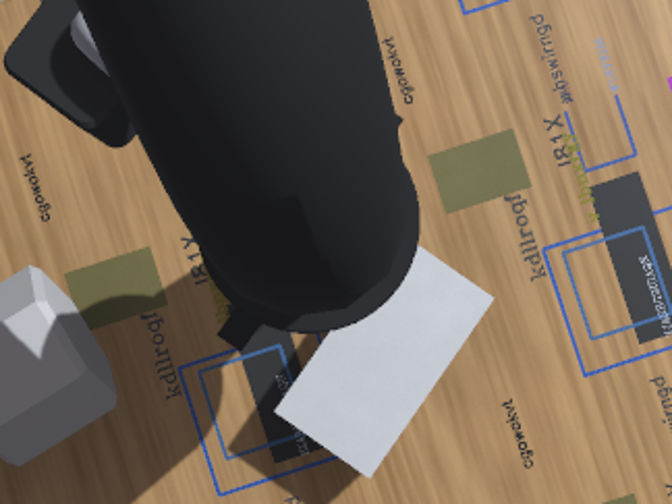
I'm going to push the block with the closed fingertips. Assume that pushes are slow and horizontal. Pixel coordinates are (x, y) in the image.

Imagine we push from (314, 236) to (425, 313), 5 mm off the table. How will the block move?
It slides, and turns clockwise by about 40° (seen from above).
